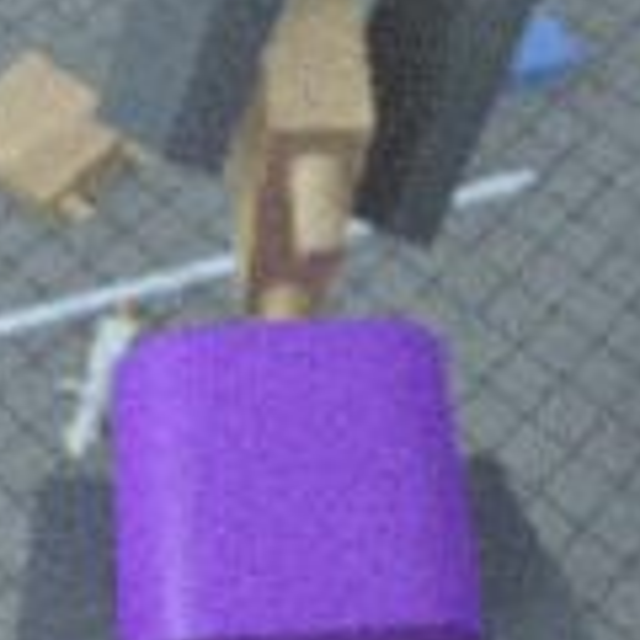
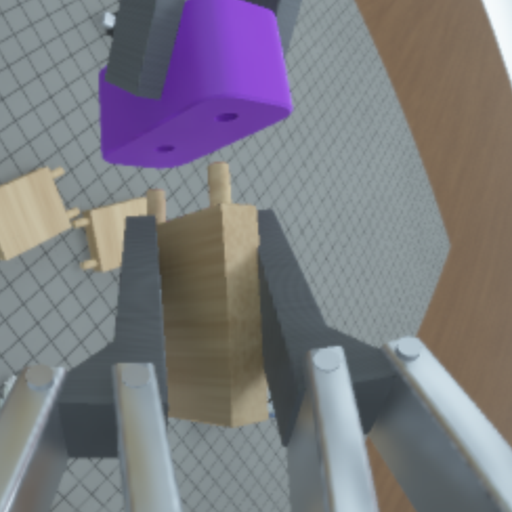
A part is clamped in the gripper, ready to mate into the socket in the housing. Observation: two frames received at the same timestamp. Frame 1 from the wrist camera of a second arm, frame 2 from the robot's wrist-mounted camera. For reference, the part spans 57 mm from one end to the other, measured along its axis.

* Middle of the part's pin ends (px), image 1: (306, 322)
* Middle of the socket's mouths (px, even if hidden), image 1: (279, 429)
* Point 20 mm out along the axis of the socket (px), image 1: (262, 245)
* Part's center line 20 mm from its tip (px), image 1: (292, 152)
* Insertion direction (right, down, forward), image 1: [0.01, 0.82, -0.57]
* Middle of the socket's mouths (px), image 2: (193, 134)
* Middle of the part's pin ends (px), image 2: (184, 177)
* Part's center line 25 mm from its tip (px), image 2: (189, 281)
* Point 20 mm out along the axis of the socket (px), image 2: (200, 212)
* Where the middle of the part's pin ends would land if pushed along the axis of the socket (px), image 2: (180, 133)
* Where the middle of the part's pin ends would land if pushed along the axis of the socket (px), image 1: (317, 429)
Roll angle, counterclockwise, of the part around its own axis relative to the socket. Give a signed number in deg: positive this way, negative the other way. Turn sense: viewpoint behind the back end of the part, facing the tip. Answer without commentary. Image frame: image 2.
1
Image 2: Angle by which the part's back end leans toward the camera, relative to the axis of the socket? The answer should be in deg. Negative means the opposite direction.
1
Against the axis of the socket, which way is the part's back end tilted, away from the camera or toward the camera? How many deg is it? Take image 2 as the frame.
1° toward
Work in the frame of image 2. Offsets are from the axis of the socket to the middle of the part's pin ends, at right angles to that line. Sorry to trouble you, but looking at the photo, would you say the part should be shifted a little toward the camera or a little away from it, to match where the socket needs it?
away
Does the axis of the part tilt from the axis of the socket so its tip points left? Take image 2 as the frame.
No
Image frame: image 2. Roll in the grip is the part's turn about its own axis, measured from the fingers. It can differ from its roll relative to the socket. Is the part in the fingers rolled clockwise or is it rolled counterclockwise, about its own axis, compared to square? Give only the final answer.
Clockwise
